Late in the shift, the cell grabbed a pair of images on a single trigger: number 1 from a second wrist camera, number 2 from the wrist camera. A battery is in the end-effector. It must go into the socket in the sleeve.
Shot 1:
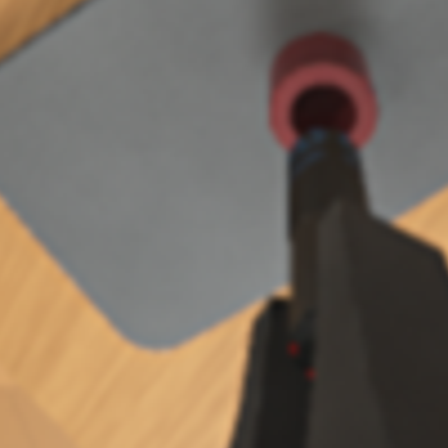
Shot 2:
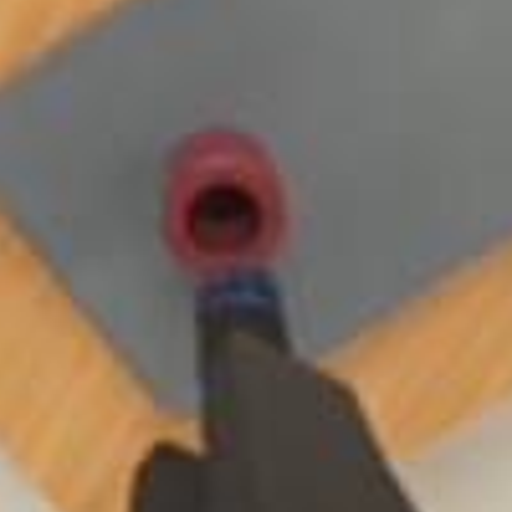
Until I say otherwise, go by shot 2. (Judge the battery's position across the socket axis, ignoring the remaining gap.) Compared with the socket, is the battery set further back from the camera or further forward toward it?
Further back
